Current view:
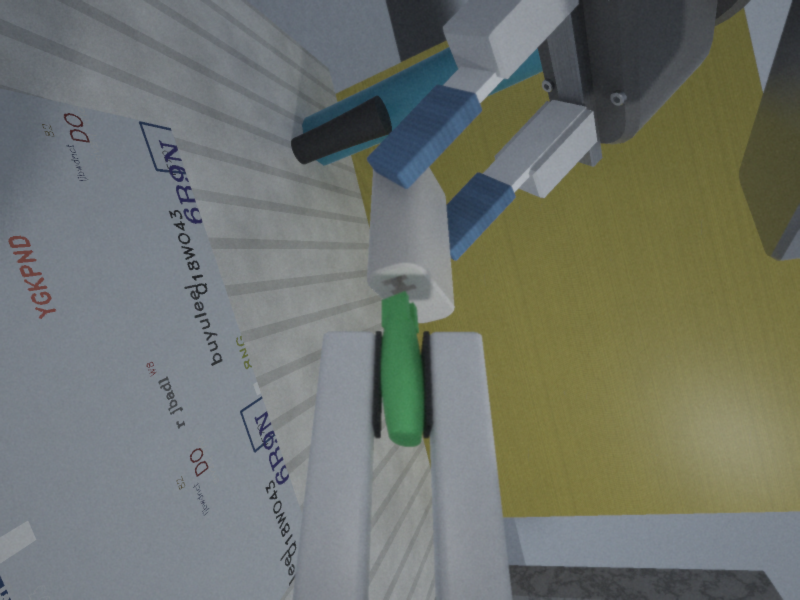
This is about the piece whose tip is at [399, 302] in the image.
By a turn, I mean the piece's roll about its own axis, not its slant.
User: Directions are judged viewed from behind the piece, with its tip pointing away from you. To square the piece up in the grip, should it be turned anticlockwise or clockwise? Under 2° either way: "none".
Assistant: Clockwise
